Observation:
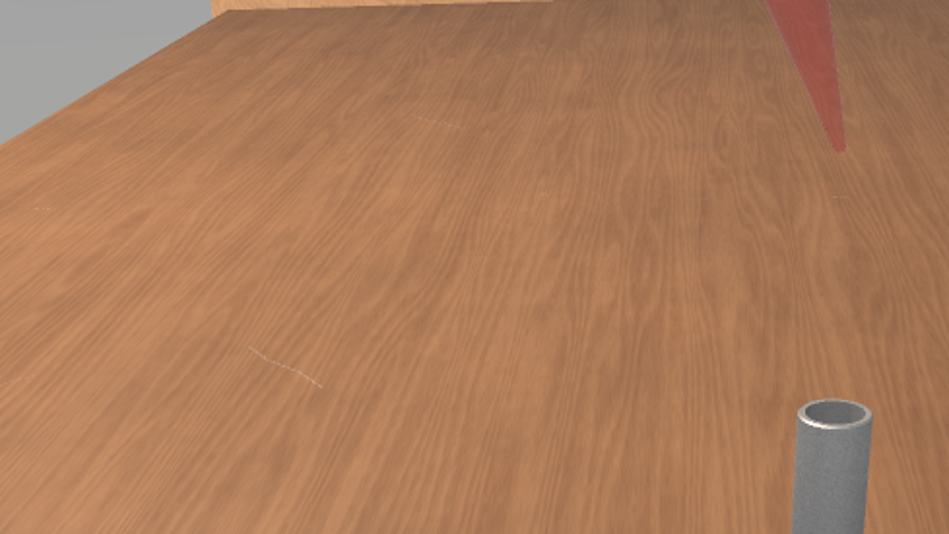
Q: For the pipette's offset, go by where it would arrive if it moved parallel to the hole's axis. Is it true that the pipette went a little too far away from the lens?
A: No
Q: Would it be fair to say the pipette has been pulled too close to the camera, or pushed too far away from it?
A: pulled
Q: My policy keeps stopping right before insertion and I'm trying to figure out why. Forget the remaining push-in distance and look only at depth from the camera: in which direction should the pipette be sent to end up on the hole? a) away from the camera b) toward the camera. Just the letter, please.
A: a
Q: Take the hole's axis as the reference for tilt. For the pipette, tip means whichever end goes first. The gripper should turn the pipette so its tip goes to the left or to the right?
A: So the tip goes to the left.
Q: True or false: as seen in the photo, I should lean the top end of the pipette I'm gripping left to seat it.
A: False
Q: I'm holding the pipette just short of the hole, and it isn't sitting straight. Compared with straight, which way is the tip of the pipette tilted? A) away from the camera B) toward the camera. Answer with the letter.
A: A
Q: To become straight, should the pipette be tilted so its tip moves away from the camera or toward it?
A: It should be tilted so its tip moves toward the camera.
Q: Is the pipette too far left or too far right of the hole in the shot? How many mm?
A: Left, 2.2 mm
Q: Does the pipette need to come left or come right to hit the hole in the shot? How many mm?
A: Right, 2.2 mm
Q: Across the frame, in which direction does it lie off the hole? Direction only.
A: left
